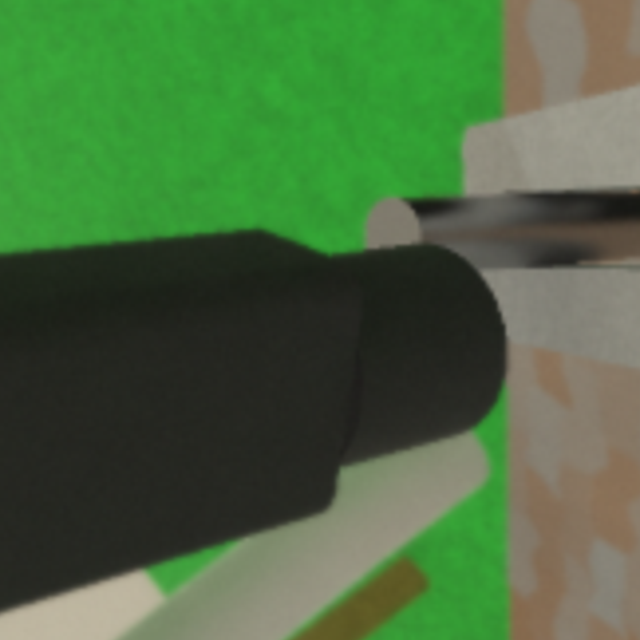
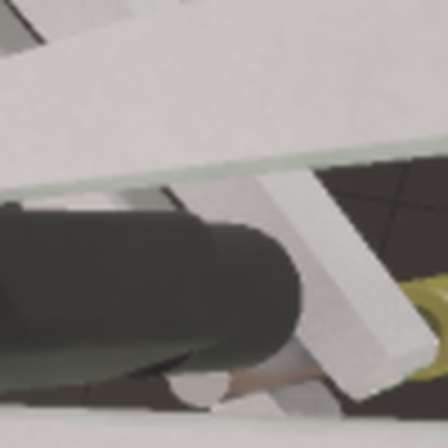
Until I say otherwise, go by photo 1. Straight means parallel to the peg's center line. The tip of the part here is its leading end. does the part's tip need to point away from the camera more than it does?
no
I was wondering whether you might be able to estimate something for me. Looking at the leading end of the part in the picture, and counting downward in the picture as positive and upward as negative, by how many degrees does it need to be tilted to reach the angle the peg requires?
+2.6°
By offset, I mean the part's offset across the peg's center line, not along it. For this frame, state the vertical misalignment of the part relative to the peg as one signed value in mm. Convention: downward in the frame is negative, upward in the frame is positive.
-8 mm
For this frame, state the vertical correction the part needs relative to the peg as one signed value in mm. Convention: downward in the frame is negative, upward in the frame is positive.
+8 mm
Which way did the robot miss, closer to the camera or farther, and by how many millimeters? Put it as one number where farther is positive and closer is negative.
-4 mm
